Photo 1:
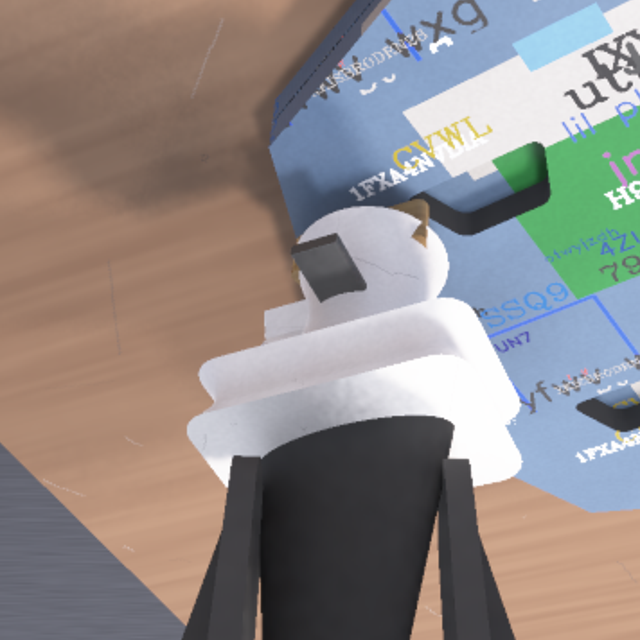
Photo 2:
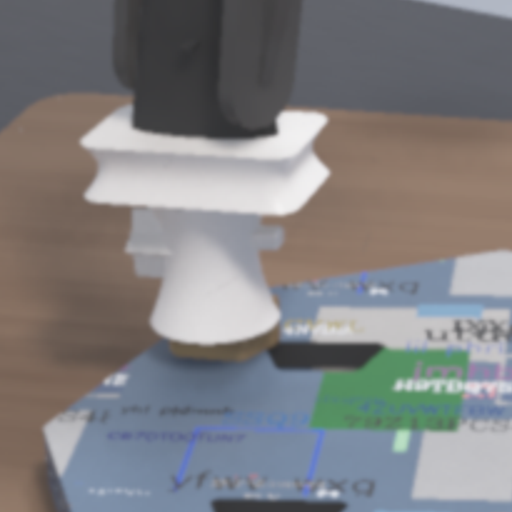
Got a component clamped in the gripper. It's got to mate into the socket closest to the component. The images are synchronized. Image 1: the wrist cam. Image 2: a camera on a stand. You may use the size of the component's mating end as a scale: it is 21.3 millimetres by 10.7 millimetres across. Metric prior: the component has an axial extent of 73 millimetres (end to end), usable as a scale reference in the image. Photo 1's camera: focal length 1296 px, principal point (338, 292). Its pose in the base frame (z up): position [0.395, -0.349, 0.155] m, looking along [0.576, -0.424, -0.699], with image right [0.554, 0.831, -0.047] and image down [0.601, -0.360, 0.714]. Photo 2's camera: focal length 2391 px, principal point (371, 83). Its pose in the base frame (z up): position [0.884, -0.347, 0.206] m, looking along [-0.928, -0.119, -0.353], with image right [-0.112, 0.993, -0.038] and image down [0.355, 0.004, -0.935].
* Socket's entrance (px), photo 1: (489, 195)
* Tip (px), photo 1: (373, 240)
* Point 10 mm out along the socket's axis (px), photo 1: (491, 242)
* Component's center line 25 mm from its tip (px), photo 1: (362, 358)
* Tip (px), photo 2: (217, 347)
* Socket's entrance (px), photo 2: (321, 356)
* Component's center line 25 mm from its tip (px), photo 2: (209, 216)
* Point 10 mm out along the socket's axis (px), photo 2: (318, 305)
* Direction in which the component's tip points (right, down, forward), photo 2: [0.03, 0.95, 0.30]
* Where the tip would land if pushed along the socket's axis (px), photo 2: (217, 350)
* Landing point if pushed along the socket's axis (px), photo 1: (373, 237)
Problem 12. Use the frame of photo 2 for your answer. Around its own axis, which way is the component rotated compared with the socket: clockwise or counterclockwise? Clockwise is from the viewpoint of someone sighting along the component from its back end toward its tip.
Clockwise
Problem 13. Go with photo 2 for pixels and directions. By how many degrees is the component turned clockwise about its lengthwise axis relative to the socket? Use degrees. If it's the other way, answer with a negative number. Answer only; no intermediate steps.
9
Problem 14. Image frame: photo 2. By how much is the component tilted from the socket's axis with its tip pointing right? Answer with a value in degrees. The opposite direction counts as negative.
-1
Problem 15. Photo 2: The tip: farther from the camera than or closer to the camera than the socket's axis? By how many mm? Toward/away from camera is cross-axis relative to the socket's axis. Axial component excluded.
5.0 mm farther
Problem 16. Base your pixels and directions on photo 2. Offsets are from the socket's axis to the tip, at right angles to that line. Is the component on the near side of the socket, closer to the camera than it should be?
No
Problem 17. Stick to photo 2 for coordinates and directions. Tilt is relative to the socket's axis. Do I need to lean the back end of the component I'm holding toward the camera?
Yes.
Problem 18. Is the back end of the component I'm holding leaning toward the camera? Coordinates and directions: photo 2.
No.
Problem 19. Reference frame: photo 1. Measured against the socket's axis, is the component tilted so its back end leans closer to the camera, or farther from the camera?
Closer
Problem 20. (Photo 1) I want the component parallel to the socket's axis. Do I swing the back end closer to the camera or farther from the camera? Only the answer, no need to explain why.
Farther
